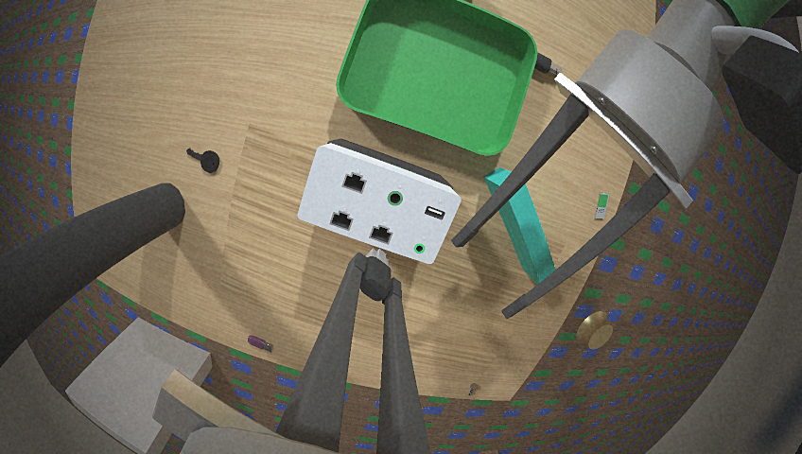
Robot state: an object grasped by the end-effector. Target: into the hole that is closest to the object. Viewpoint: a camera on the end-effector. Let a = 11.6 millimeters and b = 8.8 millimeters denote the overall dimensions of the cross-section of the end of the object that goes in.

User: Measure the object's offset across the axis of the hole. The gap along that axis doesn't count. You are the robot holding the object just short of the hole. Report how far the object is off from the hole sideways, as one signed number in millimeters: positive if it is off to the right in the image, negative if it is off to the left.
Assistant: -1.3 mm
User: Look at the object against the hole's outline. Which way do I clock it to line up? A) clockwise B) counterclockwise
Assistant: B
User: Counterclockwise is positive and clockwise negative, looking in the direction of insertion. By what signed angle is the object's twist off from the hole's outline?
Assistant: -19.2°
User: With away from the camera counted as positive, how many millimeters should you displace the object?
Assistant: -3.2 mm
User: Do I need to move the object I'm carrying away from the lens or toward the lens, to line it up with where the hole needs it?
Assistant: I need to move it toward the lens.
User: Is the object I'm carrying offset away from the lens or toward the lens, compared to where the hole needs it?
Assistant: It's offset away from the lens.
